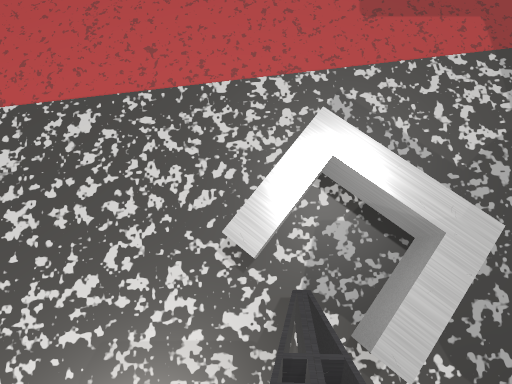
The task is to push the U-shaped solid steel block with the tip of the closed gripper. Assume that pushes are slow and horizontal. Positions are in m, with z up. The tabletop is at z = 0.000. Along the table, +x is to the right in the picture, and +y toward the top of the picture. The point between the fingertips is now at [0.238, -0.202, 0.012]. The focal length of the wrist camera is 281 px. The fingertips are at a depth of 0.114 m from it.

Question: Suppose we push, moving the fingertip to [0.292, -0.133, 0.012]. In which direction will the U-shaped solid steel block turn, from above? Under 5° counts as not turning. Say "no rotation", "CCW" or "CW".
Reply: no rotation
